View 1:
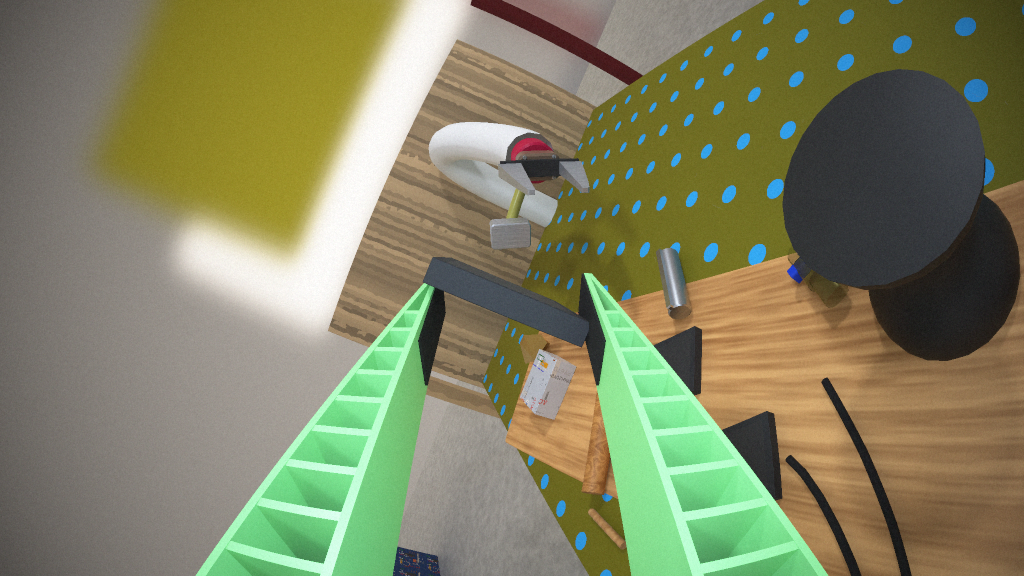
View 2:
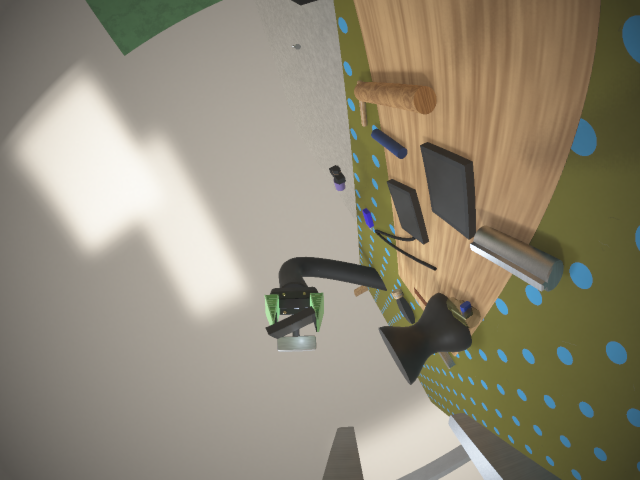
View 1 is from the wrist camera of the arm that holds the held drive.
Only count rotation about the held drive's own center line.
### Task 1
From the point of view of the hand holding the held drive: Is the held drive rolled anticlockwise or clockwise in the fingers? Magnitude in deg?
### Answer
23° clockwise
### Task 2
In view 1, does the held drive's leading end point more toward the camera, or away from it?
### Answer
Away
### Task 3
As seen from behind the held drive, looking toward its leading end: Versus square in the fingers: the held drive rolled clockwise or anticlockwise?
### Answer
Clockwise
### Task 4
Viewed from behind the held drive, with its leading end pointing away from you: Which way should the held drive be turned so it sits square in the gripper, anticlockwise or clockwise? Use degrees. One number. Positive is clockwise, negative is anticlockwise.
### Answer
-23
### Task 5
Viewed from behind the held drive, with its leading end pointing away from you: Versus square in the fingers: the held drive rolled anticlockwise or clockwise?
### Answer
Clockwise
